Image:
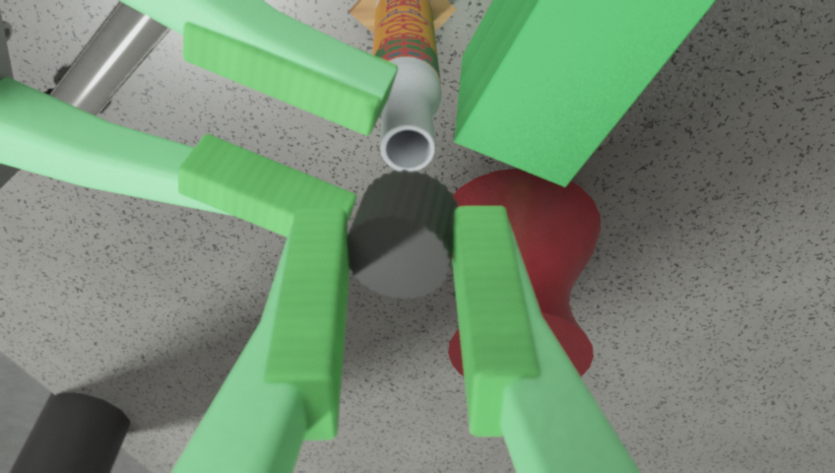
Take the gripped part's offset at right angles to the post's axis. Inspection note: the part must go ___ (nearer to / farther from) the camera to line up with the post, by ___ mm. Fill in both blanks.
Farther from, 2 mm
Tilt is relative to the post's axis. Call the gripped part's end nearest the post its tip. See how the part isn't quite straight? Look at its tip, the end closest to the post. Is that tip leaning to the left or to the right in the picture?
Right
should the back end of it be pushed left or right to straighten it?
right
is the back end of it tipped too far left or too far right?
left
